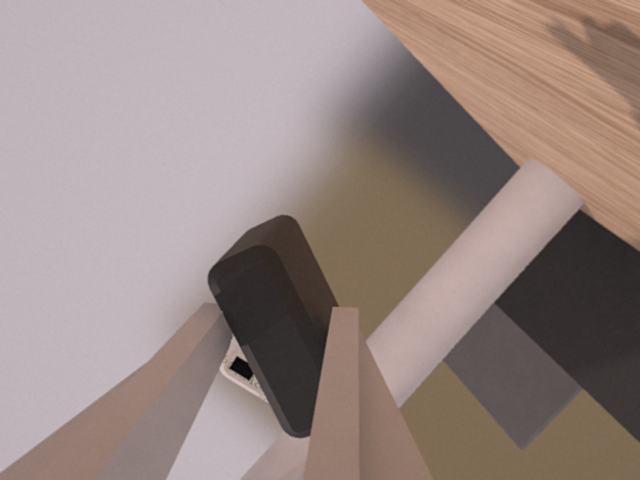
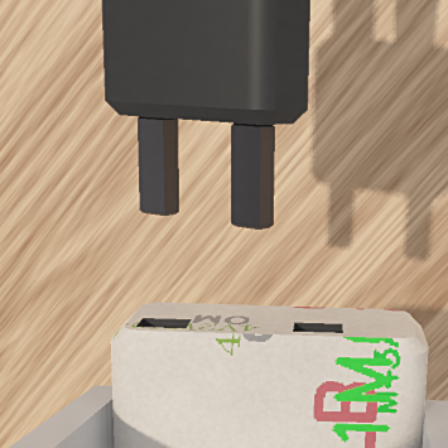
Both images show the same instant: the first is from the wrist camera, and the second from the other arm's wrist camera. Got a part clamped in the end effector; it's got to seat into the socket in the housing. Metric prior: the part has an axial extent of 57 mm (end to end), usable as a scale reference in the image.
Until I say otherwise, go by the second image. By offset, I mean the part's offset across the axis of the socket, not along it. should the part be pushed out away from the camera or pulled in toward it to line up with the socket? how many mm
pulled in toward the camera, 38 mm

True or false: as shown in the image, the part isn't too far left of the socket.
False

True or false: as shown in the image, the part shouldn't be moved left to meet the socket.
True

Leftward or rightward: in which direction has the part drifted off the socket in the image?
Leftward
